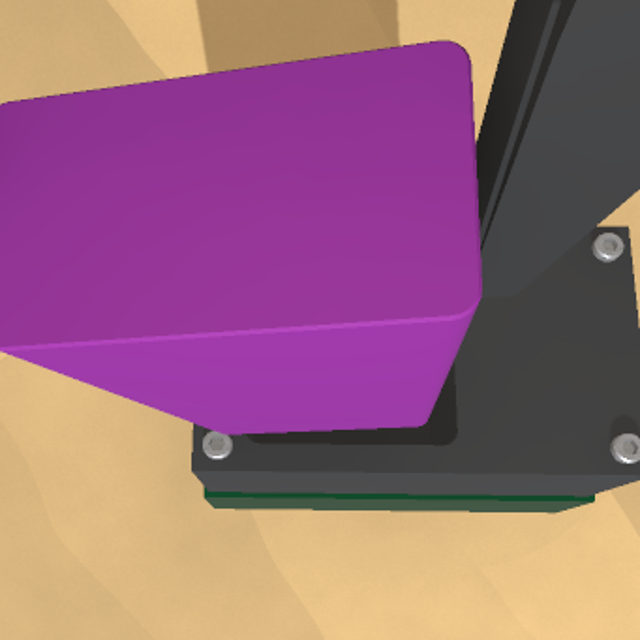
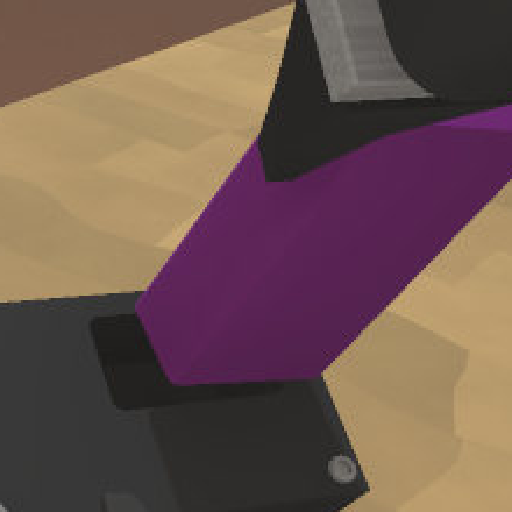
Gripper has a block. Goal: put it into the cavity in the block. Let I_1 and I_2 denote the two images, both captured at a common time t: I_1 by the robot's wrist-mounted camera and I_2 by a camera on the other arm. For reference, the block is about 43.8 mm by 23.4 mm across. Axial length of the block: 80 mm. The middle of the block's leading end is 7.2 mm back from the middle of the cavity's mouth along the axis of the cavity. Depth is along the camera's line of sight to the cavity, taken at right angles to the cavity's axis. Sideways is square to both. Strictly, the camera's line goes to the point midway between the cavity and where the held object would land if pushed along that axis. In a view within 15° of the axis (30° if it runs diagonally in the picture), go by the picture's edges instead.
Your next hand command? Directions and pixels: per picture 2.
Swing the block's tail end 12 degrees toward the viewer, pivoting on its leading end. Move the block 5 mm to the left and 5 mm toward the viewer. Then guide it straight in.
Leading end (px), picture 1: (318, 374)
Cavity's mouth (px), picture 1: (350, 388)
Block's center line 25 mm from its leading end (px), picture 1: (301, 346)
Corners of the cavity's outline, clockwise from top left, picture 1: (248, 334), (453, 335), (458, 445), (245, 443)
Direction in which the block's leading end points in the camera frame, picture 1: [0.18, 0.07, 0.98]
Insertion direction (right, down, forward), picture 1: [0.03, 0.21, 0.98]
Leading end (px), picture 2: (227, 341)
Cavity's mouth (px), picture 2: (186, 354)
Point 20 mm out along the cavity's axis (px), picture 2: (221, 313)
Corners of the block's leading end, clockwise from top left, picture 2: (131, 302), (278, 300), (322, 378), (170, 386)
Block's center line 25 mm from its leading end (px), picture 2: (284, 273)
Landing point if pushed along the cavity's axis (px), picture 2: (214, 355)
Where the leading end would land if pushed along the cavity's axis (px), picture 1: (316, 384)
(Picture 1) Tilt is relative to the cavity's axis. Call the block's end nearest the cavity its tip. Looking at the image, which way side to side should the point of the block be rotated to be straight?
Left
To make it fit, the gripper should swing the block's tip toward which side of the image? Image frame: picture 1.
Left
